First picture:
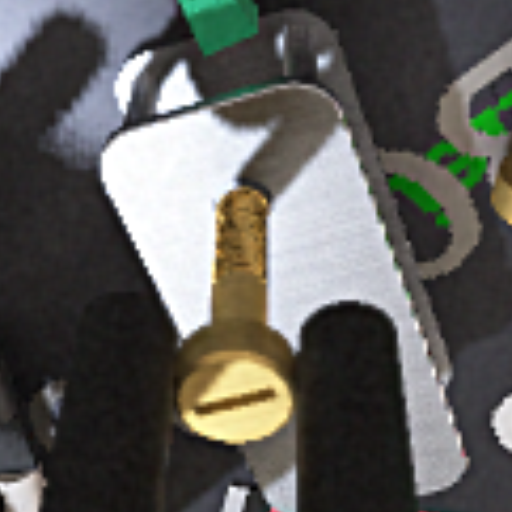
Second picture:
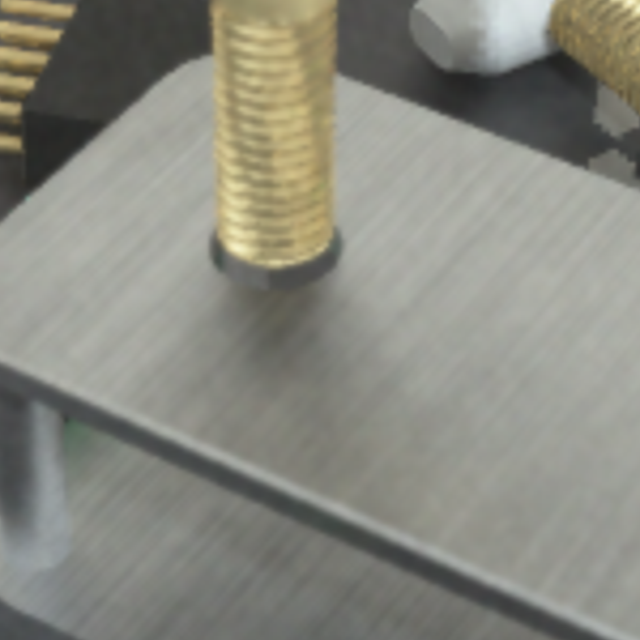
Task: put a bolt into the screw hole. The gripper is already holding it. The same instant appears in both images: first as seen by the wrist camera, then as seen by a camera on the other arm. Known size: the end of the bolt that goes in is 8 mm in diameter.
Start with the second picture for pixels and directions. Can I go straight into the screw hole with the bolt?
Yes. It's lined up and straight, so guide it straight in.
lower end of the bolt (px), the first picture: [243, 208]
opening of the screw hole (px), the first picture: [243, 203]
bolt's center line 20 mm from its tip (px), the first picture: [239, 294]
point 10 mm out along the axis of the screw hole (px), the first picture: [241, 243]
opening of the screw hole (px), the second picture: [275, 245]
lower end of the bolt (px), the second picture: [275, 230]
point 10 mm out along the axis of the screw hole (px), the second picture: [274, 128]
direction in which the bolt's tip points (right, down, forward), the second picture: [-0.02, 0.79, 0.61]
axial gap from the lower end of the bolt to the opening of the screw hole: 1.3 mm
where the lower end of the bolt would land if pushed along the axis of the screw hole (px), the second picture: [275, 245]
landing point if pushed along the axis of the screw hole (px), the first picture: [243, 203]
